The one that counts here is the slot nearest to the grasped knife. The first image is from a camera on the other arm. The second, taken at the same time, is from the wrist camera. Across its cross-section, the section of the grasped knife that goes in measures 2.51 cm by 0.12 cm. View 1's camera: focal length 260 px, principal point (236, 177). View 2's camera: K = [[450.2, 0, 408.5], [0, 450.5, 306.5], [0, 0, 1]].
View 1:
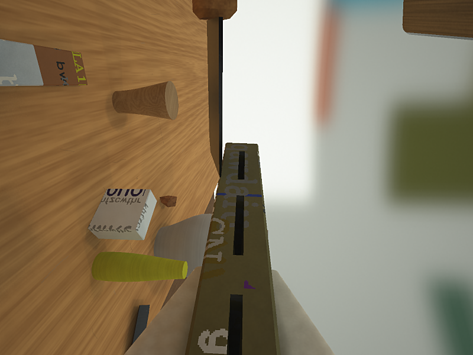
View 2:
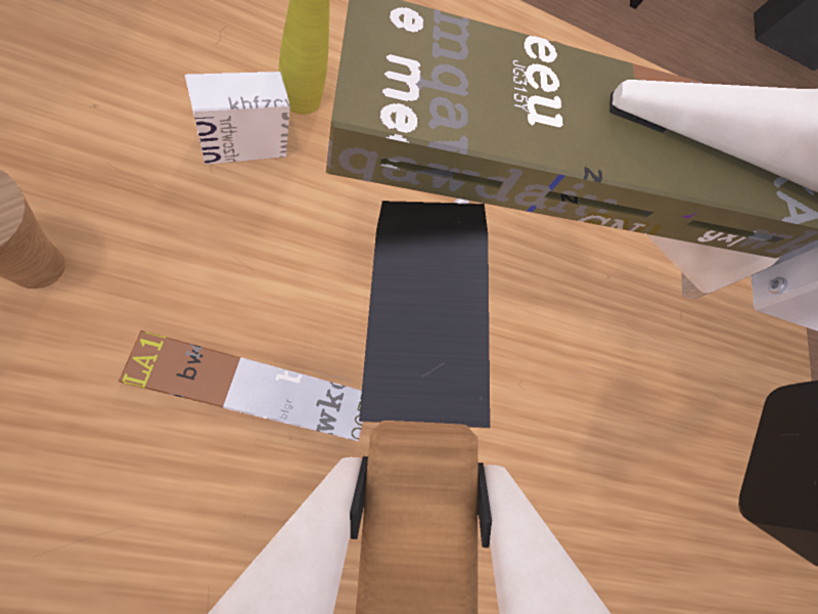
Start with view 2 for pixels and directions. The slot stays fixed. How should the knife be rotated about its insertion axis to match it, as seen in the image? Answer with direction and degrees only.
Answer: clockwise 15 degrees

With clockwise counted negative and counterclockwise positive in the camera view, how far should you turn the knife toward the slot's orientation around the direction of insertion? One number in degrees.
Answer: -15°

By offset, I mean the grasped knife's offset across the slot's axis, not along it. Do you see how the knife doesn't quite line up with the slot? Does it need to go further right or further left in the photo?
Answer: It needs to go further right.

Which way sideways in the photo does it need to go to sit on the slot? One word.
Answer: right

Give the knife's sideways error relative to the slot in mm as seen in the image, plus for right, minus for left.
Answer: -2 mm

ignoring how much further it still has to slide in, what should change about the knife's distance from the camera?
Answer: make it closer

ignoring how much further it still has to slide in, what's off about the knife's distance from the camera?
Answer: it's too far
